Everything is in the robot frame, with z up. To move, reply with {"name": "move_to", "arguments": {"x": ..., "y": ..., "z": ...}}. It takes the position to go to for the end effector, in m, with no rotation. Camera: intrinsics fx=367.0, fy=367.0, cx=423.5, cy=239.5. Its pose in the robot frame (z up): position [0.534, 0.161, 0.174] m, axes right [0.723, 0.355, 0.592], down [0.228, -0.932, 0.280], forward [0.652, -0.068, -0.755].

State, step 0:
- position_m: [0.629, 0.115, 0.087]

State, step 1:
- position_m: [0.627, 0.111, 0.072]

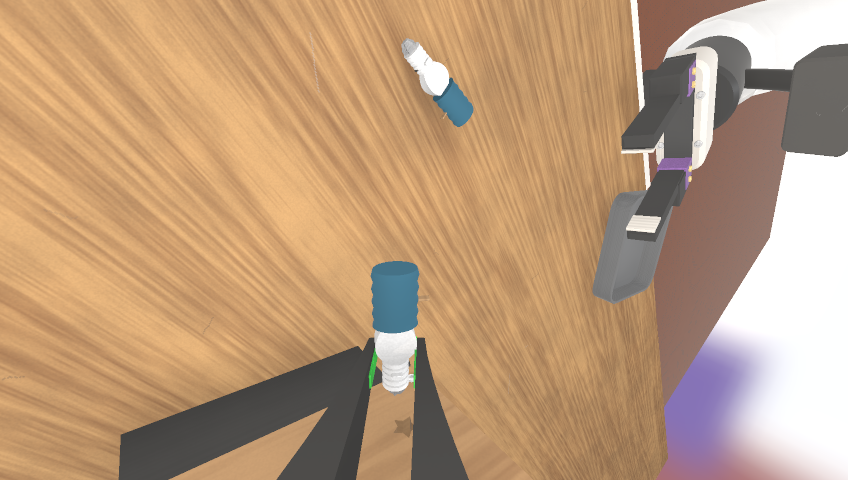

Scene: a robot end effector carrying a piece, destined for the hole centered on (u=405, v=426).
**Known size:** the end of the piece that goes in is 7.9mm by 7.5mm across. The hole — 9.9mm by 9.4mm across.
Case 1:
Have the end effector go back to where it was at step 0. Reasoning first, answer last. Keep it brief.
Now at [0.627, 0.111, 0.072]
Move by [0.002, 0.004, 0.015]
x: 0.627 + 0.002 = 0.629
y: 0.111 + 0.004 = 0.115
z: 0.072 + 0.015 = 0.087
Answer: {"name": "move_to", "arguments": {"x": 0.629, "y": 0.115, "z": 0.087}}
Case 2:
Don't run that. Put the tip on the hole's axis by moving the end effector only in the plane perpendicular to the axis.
{"name": "move_to", "arguments": {"x": 0.625, "y": 0.110, "z": 0.082}}
